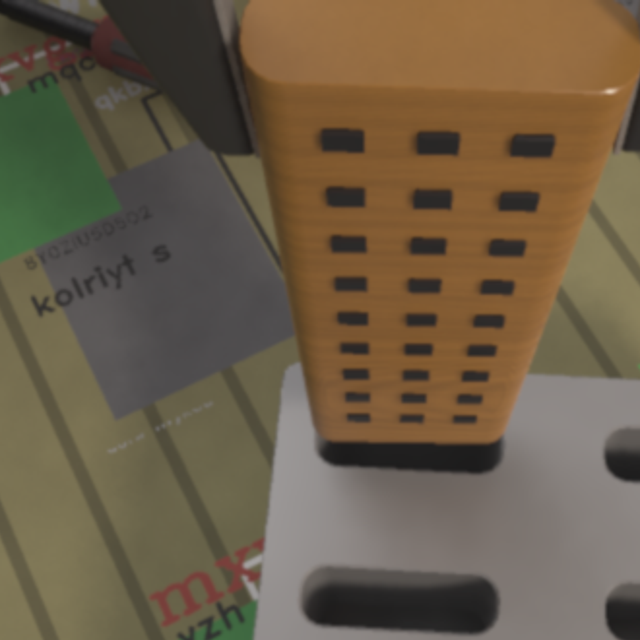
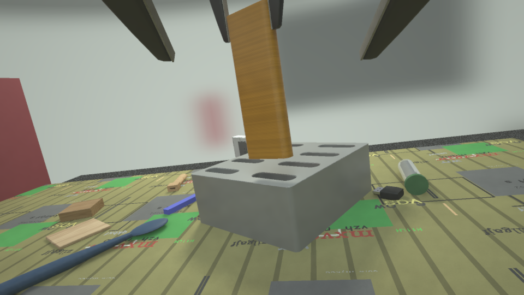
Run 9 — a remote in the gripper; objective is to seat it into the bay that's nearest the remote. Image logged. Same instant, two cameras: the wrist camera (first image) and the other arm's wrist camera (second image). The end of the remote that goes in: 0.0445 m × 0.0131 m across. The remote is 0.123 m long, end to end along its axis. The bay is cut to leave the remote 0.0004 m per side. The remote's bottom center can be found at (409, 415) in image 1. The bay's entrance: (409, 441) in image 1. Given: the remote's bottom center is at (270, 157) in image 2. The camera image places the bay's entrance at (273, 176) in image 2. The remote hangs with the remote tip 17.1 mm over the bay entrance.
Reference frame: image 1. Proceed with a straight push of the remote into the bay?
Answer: Not yet. Swing the remote's rear end 2 degrees to the left and 3 degrees further from the camera, pivoting on its bottom. Twist it 3 degrees clockwise, as seen from its rear end. Then push it straight in.
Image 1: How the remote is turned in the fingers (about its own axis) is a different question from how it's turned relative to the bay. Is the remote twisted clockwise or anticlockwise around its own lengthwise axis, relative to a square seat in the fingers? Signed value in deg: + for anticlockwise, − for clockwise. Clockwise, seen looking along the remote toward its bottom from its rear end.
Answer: 0
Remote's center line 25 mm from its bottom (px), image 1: (413, 373)
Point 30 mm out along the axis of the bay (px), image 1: (407, 392)
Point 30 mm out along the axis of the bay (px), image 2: (268, 142)
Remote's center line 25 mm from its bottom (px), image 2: (266, 128)
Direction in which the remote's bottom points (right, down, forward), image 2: [0.15, 0.98, 0.14]
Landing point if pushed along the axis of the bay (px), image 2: (272, 176)
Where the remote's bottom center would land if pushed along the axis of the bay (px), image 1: (410, 441)
